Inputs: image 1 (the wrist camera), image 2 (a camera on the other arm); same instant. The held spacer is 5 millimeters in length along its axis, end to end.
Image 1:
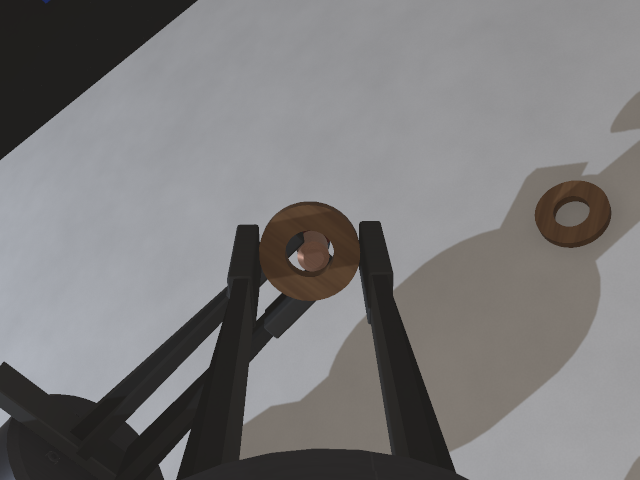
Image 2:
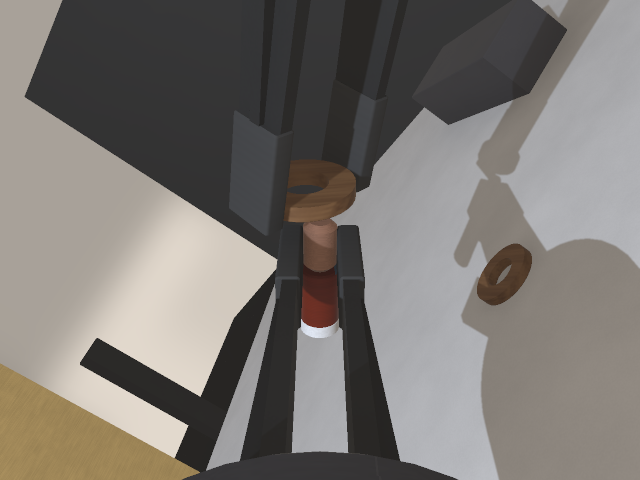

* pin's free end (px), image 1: [313, 258]
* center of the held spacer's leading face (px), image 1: [310, 249]
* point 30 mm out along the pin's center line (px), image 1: [316, 290]
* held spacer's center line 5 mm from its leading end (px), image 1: [309, 253]
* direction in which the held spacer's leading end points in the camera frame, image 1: [0.02, -0.31, 0.95]
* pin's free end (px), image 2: [320, 220]
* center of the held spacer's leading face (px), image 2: [304, 196]
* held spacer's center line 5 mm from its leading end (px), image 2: [303, 182]
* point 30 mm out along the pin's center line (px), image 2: [320, 132]
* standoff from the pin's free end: 7 mm
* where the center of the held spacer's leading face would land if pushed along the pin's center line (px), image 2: [304, 215]
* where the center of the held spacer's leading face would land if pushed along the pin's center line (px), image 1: [309, 242]
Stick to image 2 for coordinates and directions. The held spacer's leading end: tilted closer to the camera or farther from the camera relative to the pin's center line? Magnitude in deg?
farther, 3°
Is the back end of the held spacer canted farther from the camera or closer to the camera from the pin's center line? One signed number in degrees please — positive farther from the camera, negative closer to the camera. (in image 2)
-3
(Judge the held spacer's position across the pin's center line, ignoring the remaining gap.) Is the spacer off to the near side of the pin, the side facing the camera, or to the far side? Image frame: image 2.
far
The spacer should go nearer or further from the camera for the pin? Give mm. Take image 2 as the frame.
Nearer, 3 mm.
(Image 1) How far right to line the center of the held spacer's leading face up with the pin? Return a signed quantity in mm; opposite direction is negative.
1
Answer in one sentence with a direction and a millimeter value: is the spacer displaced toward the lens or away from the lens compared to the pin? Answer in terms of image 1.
It is displaced 6 mm toward the lens.
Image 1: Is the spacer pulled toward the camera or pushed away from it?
pulled
